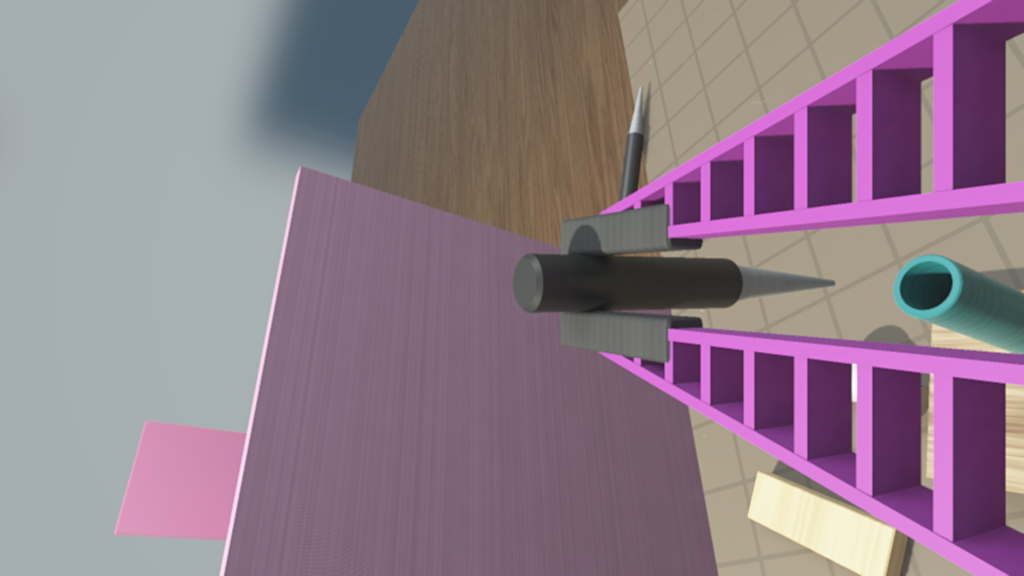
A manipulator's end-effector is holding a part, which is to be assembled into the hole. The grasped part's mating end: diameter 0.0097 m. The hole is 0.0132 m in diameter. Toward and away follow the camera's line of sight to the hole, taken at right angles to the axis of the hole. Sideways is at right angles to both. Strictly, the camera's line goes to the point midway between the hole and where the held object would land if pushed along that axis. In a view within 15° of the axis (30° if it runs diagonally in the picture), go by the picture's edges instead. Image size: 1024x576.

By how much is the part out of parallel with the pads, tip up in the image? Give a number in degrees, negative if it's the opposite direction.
0
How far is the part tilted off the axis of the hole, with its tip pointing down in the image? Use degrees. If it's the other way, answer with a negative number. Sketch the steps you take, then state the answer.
Tip at (832, 283)
50 mm back along its center line: (692, 283)
If it were straight, that would be at (698, 233)
The difference has a component of 47.8 px down in the image
At about 4.22 px/mm, that's 47.8 / 4.22 = 11.3 mm
Its tail end leans asin(11.3 / 50) = 13° that way, so its tip points up in the image
So: -13
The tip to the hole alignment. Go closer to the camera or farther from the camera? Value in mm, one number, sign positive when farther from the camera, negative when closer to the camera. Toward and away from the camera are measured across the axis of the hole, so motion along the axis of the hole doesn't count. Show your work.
Tip at (832, 283), hole at (925, 285)
Gap along the axis ≈ 13.1 mm
Pushed straight in, it lands at (861, 294)
Its miss has a component of 52.5 px farther from the camera
Scale that way ≈ 3.49 px/mm
Offset = 52.5 / 3.49 = 15.0 mm
So: -15.0
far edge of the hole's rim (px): (902, 277)
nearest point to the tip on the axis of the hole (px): (895, 273)
